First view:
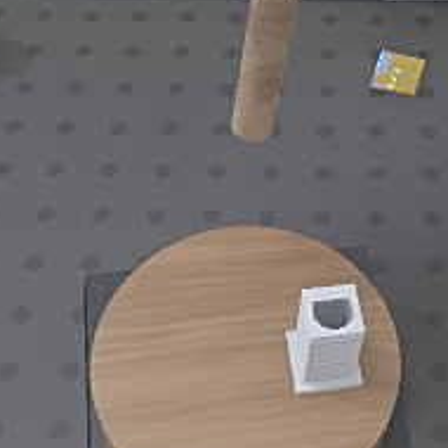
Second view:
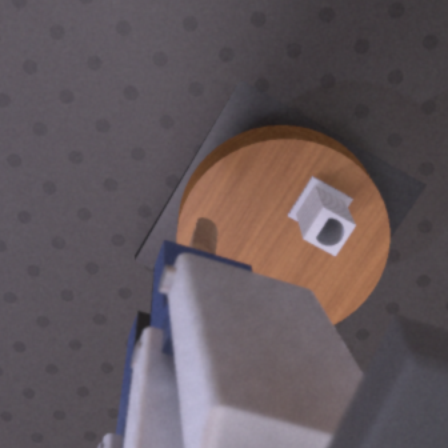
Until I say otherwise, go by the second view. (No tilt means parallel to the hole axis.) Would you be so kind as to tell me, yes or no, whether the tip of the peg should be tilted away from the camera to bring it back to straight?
No
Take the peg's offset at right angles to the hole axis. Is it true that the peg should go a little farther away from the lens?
Yes
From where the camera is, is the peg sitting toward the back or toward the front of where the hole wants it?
front
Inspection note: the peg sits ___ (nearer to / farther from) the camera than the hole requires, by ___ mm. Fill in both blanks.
Nearer to, 15 mm
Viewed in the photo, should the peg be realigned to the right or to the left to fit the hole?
Right
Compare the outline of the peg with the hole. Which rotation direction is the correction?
Clockwise
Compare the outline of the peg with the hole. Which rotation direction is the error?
Counterclockwise
